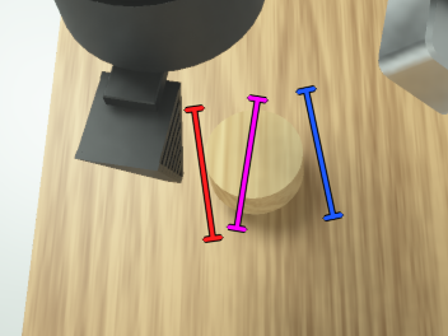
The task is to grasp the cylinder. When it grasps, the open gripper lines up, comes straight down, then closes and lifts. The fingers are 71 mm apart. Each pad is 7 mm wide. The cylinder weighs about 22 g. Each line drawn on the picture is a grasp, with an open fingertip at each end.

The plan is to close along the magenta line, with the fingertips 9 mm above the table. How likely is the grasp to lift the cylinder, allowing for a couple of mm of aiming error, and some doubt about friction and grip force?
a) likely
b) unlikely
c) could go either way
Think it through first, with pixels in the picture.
Open fingertips: (236, 228) and (257, 99)
Way in: clear.
The fingers overlap it by 11 mm from their tips.
Width at the pads: 47 mm
Once gripped, the pads press on it head-on.
Weight: about 22 g
Center of mass: (255, 161), 4 mm horizontally from the middle of where it's gripped
The pads can hold that.
Answer: a
